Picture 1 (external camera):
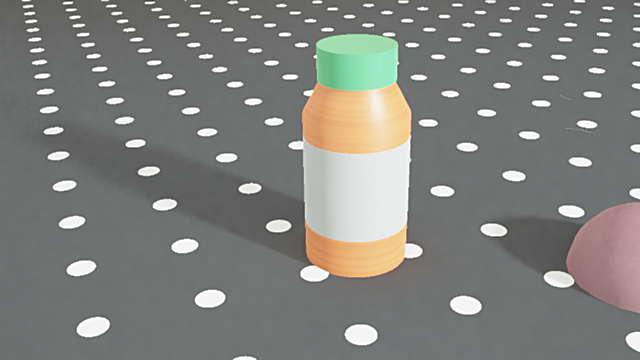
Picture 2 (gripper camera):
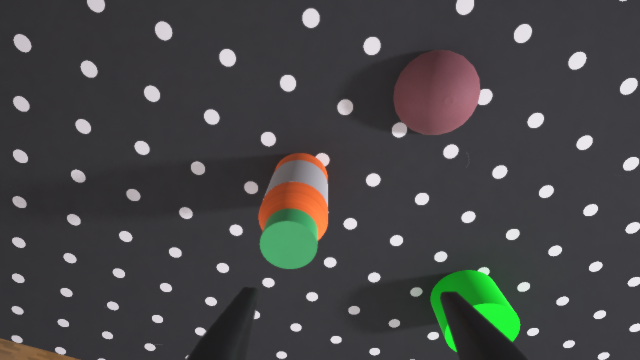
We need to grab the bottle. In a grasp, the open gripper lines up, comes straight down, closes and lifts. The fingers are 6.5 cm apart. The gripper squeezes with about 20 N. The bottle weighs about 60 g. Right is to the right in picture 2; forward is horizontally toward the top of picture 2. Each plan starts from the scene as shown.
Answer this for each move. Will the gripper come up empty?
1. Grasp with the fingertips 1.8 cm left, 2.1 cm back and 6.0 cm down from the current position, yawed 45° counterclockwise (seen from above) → Yes
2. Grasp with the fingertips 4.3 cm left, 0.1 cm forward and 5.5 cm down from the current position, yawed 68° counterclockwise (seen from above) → Yes
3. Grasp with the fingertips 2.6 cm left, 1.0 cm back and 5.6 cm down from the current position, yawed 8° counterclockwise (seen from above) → No
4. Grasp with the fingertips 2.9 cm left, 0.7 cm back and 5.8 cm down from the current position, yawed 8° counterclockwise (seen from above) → No
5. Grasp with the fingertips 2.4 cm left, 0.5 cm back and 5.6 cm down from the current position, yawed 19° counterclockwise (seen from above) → No
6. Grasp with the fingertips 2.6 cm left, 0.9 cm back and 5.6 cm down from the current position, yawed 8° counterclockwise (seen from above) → No
